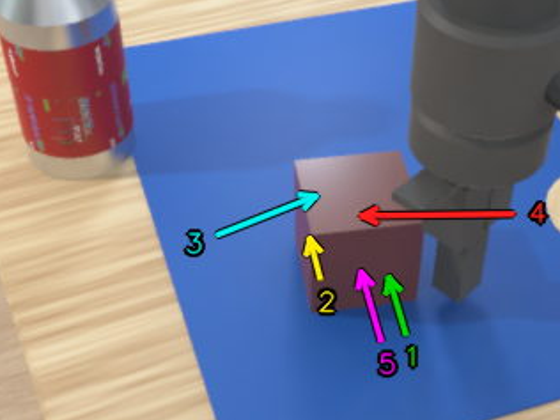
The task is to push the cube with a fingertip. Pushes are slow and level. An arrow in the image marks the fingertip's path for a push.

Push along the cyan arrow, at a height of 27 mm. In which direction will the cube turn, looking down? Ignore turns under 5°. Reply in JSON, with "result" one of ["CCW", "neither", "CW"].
{"result": "CW"}
